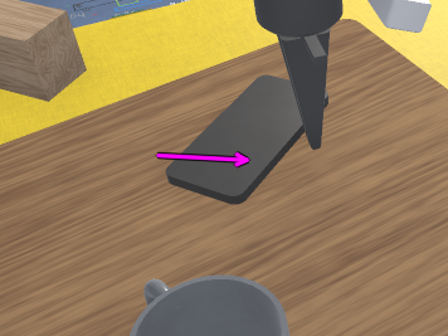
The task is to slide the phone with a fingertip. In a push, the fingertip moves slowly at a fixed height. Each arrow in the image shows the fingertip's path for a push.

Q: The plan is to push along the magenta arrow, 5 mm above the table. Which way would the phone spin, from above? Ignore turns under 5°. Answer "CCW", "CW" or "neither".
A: CCW
